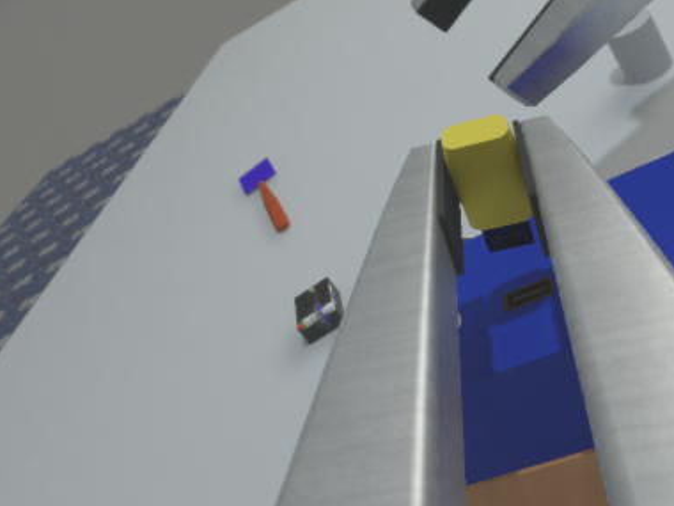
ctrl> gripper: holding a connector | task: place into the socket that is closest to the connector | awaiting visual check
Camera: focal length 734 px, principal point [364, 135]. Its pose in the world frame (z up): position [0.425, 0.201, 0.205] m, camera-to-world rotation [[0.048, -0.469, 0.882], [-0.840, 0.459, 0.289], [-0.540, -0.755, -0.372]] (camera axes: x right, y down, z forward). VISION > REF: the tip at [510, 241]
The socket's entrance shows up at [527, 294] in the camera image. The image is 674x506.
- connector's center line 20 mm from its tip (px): [494, 193]
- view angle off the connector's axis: 37°
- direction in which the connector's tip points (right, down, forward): [0.33, 0.68, 0.66]
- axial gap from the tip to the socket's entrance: 13.8 mm
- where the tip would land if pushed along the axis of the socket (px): [534, 277]
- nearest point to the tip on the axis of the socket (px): [503, 258]
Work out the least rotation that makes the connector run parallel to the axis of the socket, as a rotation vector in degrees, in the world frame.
[-13, 16, 0]
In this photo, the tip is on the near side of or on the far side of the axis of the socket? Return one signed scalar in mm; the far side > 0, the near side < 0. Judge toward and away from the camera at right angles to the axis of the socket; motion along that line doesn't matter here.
4.2
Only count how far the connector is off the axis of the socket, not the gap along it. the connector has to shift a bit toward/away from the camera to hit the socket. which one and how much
toward, 4.2 mm
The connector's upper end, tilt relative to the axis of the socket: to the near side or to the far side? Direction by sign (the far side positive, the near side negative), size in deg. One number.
-19
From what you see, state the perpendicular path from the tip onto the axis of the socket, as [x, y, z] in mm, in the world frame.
[-5.0, 2.8, 0.0]
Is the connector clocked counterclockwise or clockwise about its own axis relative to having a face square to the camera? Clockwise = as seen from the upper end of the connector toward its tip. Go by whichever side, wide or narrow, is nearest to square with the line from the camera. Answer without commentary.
clockwise
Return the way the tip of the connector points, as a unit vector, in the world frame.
[0.28, 0.23, -0.93]
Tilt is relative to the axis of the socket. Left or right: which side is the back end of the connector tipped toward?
Right
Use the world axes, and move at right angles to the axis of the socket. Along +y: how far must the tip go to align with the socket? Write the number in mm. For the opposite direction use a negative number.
2.8
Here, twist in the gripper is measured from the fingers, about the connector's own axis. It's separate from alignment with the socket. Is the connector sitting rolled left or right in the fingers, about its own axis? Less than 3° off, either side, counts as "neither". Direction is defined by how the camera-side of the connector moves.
neither
